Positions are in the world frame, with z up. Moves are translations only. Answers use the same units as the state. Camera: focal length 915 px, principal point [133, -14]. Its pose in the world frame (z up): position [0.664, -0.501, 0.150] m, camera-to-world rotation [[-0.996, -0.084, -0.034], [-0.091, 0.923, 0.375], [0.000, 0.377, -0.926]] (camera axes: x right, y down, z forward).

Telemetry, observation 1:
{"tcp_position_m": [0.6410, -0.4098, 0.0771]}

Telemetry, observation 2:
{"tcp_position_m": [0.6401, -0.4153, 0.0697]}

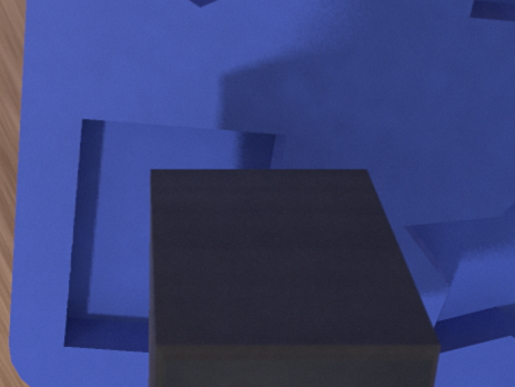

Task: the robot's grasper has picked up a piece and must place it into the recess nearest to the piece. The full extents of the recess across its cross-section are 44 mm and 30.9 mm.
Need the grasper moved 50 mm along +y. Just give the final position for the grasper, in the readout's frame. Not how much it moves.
[0.6401, -0.3653, 0.0697]

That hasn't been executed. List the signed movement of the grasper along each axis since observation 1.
[-0.0009, -0.0055, -0.0074]
